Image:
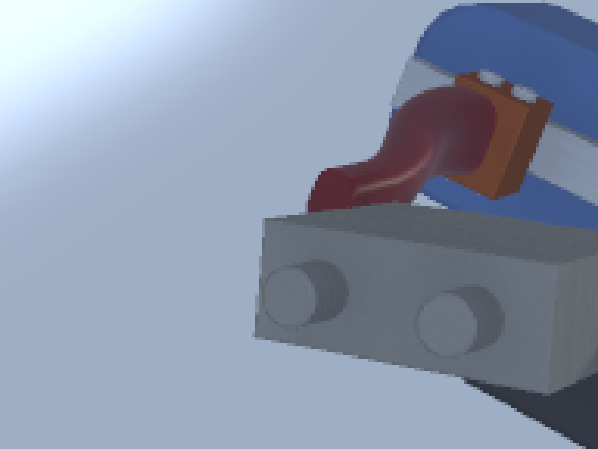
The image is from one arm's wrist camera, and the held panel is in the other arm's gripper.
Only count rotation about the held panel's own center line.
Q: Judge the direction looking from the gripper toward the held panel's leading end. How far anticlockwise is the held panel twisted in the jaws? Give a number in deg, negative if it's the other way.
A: -19
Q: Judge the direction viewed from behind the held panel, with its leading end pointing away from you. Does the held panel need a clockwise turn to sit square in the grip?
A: no
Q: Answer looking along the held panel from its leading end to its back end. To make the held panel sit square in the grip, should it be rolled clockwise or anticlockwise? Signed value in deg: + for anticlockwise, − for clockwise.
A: -19
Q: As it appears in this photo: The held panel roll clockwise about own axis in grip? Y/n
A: no
